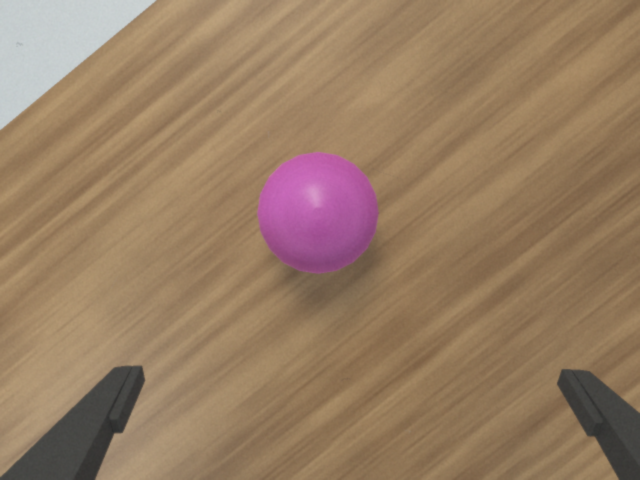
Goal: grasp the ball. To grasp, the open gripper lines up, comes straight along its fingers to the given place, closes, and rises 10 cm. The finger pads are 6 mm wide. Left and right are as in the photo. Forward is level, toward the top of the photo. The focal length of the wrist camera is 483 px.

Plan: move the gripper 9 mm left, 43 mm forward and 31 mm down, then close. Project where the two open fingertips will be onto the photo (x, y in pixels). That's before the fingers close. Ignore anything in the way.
[148, 207] and [487, 211]

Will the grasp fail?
No

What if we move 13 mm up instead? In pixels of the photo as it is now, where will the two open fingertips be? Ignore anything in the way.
[124, 391] and [586, 395]
